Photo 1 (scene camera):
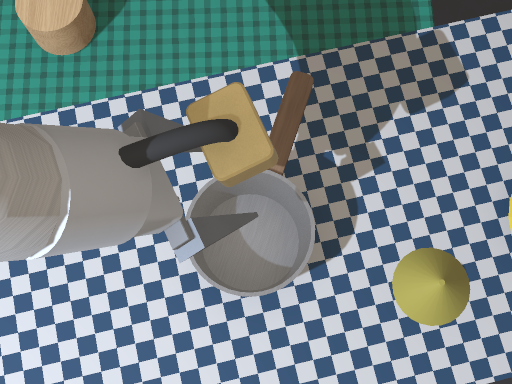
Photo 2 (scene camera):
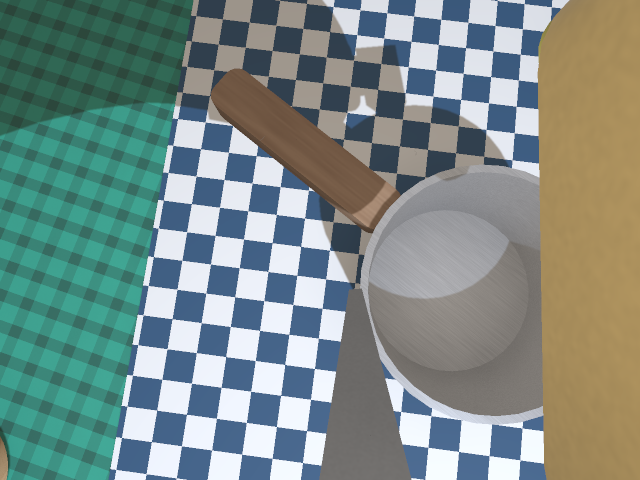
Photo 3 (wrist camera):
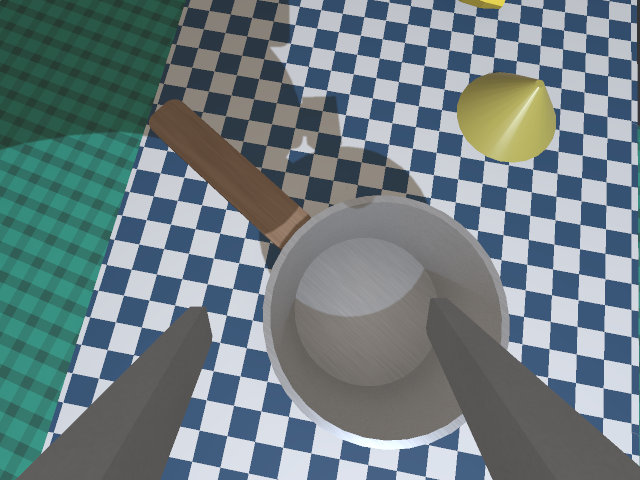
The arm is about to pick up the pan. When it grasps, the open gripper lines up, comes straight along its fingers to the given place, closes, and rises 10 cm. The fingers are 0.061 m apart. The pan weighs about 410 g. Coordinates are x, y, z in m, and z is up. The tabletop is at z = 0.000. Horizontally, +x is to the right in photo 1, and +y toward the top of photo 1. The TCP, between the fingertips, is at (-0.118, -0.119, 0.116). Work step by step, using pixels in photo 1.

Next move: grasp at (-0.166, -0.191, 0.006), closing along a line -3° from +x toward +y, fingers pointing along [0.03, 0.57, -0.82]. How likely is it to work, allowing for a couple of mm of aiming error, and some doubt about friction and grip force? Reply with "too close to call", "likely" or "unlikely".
Open fingertips: (153, 285) and (219, 288)
Their height above the table: 0.006 m
Way in: a finger hits the pan at (222, 286).
Answer: unlikely
